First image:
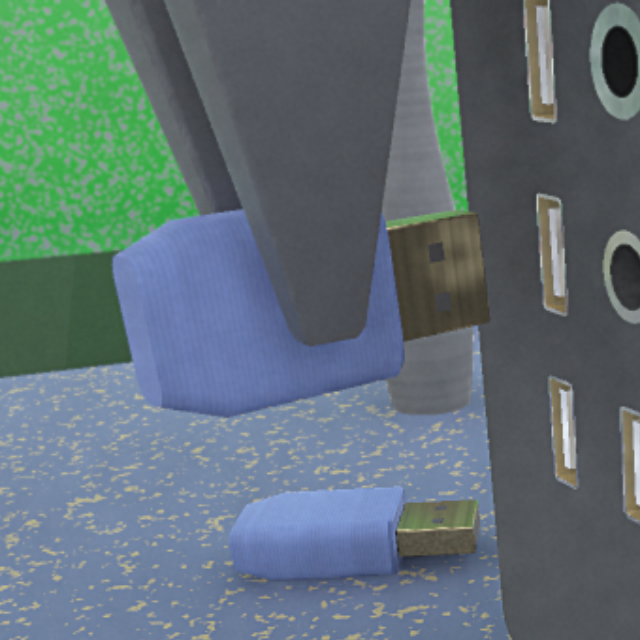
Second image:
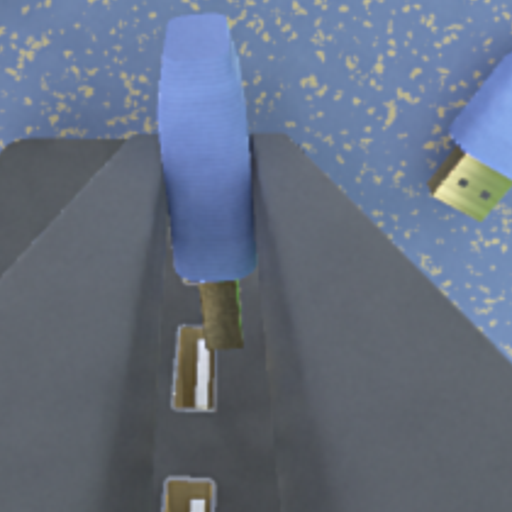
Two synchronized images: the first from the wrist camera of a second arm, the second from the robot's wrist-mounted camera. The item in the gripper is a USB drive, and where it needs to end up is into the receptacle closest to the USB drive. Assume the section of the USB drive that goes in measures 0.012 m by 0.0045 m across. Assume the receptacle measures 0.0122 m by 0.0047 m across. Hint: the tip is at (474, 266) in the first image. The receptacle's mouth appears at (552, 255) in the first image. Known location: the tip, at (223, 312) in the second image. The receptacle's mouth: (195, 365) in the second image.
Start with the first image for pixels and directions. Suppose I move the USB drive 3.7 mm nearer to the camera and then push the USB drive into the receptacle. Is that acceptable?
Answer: Not yet. Tilt the USB drive's rear end 4 degrees further from the camera, pivoting on its tip. Turn it 2 degrees clockwise, as seen from its rear end. Then make that move, and push it straight in.
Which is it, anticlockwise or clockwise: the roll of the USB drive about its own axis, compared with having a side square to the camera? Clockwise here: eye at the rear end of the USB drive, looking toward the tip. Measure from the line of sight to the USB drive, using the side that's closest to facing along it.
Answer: clockwise
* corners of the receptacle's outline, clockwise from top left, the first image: (538, 196), (560, 201), (566, 313), (545, 306)
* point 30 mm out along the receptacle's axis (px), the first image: (290, 297)
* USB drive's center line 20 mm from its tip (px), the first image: (305, 299)
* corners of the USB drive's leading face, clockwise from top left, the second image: (205, 279), (238, 277), (244, 350), (205, 352)
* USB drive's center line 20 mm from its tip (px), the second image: (209, 170)
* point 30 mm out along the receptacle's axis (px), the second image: (189, 158)
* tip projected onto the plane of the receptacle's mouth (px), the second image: (223, 362)
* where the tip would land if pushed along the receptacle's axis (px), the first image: (536, 256)
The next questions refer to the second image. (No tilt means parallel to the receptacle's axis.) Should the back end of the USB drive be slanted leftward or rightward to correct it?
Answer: It should be slanted rightward.
